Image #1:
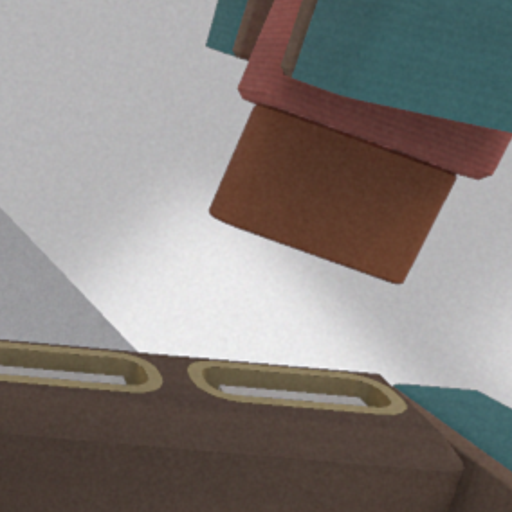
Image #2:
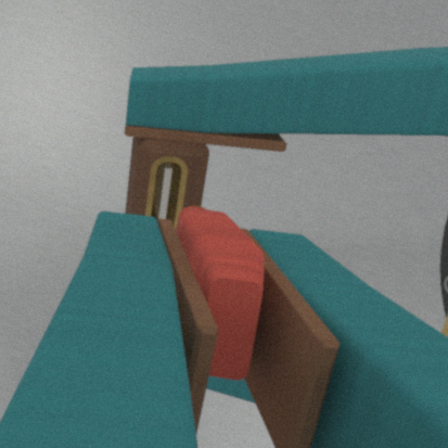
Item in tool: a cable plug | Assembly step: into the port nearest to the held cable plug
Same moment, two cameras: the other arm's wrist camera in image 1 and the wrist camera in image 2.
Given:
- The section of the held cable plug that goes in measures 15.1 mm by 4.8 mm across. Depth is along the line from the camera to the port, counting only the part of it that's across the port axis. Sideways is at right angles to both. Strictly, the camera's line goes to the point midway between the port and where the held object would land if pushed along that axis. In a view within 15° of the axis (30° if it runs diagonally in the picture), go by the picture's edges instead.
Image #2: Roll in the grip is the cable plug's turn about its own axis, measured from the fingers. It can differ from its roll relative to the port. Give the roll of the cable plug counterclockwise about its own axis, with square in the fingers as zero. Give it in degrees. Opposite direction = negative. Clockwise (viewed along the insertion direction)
-1
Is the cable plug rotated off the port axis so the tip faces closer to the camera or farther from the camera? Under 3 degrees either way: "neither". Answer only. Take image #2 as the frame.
Farther
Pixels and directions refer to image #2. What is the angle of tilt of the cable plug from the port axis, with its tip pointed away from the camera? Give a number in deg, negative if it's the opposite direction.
14
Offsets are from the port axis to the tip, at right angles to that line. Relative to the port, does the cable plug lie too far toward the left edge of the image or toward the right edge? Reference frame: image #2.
It lies too far toward the right edge.
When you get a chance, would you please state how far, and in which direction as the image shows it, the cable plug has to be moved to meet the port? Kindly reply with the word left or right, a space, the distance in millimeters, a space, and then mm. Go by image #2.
left 1.7 mm
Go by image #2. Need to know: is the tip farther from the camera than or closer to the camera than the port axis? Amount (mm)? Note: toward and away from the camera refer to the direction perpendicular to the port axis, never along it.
Farther, 5.0 mm
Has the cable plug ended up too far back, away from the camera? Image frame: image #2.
Yes
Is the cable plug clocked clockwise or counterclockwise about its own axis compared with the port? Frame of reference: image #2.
Clockwise
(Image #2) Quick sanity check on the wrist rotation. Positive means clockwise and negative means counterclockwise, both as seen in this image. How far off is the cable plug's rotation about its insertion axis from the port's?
3°
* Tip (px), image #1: (303, 249)
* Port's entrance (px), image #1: (294, 387)
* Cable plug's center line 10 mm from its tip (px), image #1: (363, 121)
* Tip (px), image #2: (190, 245)
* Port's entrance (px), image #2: (165, 197)
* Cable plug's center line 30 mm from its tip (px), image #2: (218, 305)
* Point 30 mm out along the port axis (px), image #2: (190, 275)
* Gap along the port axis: 13.0 mm
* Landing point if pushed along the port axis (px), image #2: (180, 215)
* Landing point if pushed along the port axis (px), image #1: (264, 403)
